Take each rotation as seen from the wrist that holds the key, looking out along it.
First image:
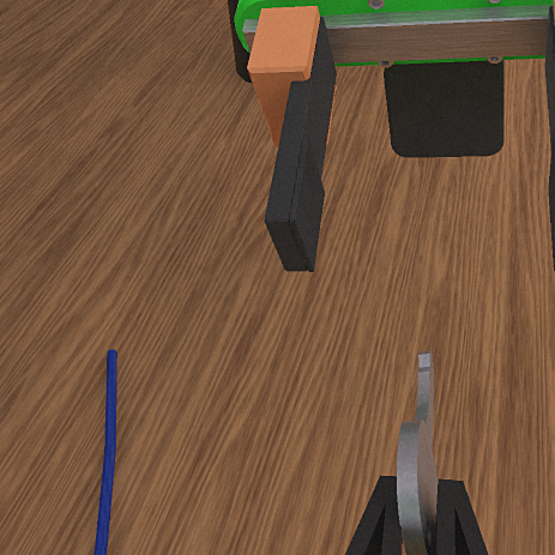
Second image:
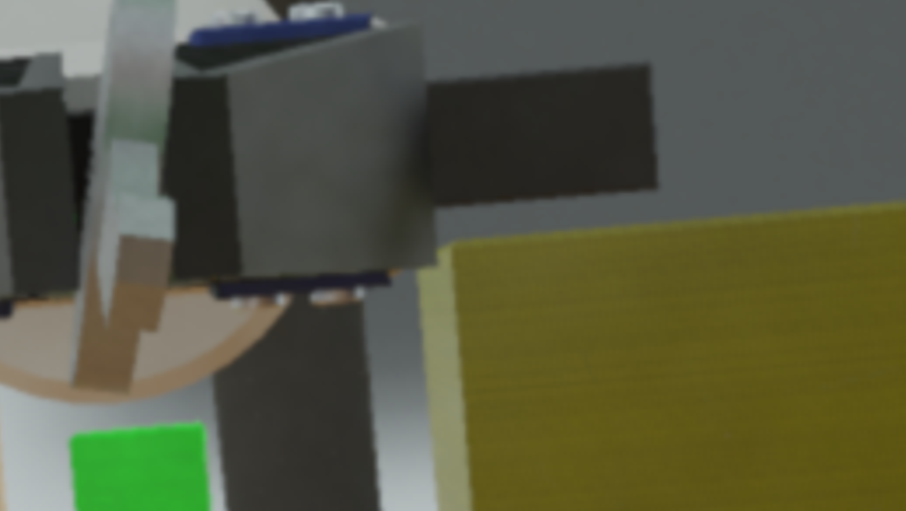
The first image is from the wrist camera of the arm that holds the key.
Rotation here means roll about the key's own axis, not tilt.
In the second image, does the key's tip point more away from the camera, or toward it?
Toward
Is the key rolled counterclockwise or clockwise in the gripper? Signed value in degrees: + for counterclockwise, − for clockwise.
+12
